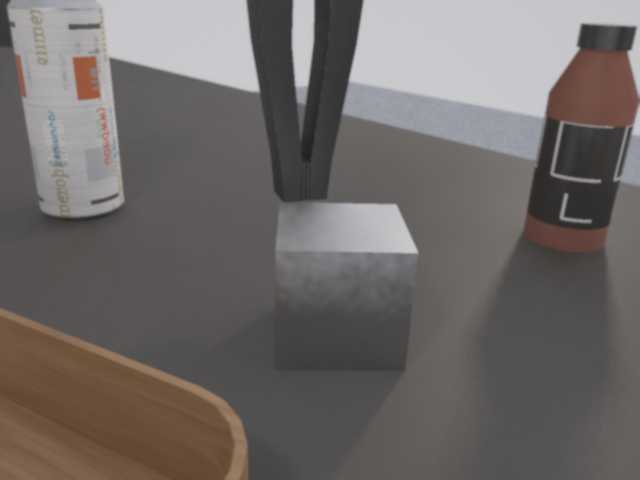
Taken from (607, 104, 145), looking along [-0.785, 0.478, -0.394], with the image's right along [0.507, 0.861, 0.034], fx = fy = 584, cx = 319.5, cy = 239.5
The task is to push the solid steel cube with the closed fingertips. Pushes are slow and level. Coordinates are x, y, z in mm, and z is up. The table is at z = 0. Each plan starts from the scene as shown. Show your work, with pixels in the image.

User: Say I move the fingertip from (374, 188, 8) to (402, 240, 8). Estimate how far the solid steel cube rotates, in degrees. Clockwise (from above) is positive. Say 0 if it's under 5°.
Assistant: Center of mass: (339, 282)
Path: (212, 298) to (336, 300)
Looking along the push, its line passes 18 mm left of the center of mass.
Pushing on the left turns it clockwise.
Answer: 49

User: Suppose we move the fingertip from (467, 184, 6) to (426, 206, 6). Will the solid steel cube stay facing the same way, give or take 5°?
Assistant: Center of mass: (339, 282)
Path: (298, 423) to (298, 347)
Looking along the push, its line passes 18 mm left of the center of mass.
Pushing on the left turns it clockwise.
Answer: No.

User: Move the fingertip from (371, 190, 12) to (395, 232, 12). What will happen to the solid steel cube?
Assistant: Center of mass: (339, 282)
Path: (213, 288) to (315, 290)
Looking along the push, its line passes 21 mm left of the center of mass.
Pushing on the left turns it clockwise.
Answer: It slides, and turns clockwise by about 35° (seen from above).
